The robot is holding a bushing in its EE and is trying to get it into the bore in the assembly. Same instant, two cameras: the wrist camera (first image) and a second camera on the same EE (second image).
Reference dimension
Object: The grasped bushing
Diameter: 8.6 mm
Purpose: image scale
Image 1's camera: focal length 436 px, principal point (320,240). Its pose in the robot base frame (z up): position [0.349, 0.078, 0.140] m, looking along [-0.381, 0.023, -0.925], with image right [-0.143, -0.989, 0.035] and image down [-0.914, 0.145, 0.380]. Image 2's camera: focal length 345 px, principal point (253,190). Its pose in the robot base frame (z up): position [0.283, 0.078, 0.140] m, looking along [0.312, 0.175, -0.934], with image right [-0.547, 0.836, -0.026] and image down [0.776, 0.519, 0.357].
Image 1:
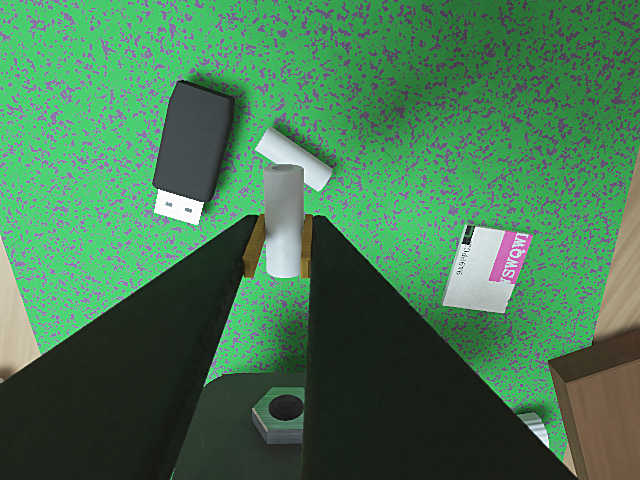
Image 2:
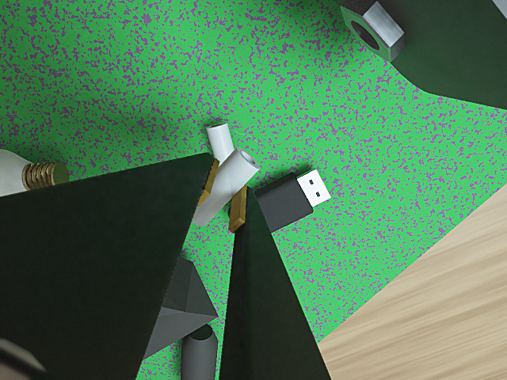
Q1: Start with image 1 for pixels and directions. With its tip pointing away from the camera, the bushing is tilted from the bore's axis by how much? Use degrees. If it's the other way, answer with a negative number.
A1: 0.0
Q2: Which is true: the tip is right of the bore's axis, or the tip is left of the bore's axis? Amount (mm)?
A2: 0 mm
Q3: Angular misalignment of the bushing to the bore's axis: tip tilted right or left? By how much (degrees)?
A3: Right, 0.3 degrees
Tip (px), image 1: (285,269)
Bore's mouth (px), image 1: (286,407)
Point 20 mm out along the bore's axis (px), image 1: (285,344)
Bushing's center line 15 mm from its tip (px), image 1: (284,207)
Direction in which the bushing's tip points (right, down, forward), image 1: [-0.01, 0.93, 0.38]
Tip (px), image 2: (248,157)
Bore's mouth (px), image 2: (365,35)
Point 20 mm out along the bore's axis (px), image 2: (305,98)
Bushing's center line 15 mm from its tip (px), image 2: (213,195)
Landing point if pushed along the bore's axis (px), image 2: (365,34)
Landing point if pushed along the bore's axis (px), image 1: (287,409)
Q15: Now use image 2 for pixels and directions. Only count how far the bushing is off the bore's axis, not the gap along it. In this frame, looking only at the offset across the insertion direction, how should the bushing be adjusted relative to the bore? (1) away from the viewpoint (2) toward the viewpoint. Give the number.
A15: 1
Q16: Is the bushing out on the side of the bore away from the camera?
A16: No
